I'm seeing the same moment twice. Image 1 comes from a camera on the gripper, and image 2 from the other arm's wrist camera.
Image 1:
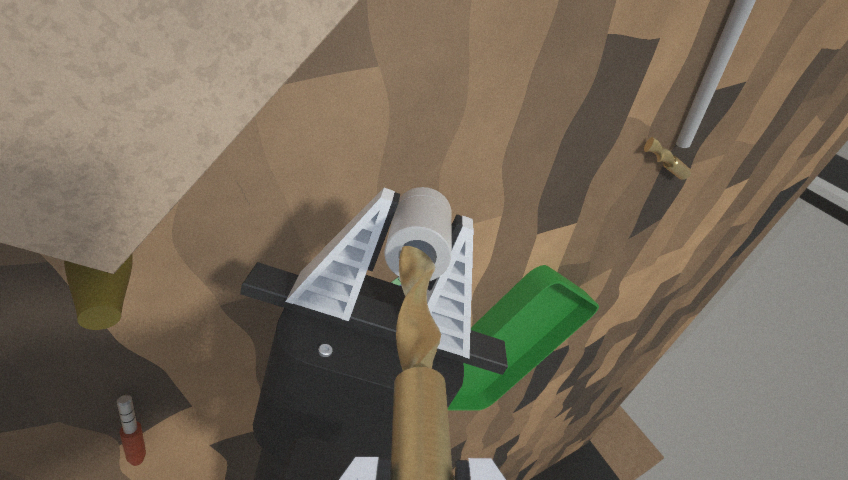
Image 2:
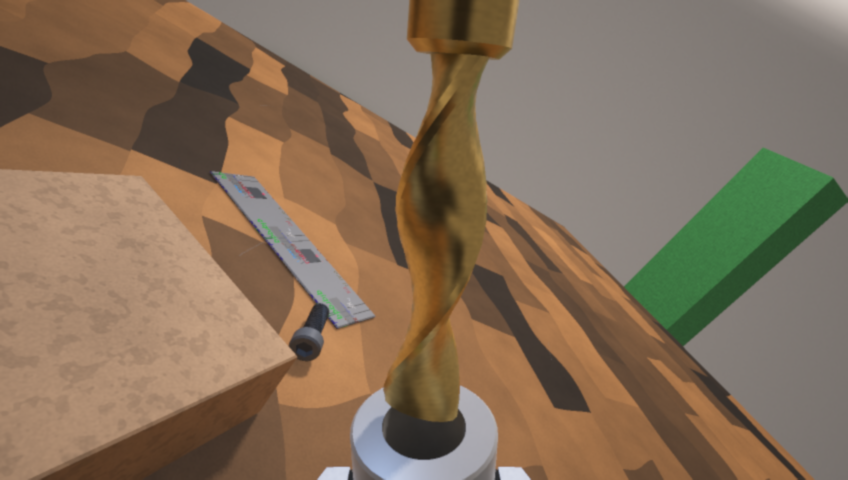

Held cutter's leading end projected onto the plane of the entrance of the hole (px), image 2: (420, 417)
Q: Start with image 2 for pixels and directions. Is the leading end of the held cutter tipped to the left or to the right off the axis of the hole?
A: Left
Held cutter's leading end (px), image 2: (420, 405)
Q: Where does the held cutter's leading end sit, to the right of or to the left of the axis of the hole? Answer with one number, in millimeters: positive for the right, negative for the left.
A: -0.5
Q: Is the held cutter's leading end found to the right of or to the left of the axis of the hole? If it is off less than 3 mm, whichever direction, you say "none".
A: none
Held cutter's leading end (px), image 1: (416, 256)
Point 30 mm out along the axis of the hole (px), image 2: (423, 219)
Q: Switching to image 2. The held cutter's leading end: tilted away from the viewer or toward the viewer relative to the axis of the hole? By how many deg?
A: 0 deg
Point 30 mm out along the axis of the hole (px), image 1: (408, 324)
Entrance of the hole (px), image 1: (417, 256)
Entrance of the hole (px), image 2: (423, 424)
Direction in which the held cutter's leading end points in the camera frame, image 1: [-0.03, -0.54, 0.84]
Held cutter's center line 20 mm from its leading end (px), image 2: (433, 277)
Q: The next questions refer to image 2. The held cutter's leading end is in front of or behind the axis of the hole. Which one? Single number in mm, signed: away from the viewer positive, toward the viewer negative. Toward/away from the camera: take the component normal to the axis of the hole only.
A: +1.3
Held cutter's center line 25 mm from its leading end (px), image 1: (418, 313)
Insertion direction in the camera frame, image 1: [0.06, -0.52, 0.85]
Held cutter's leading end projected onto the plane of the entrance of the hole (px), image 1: (417, 252)
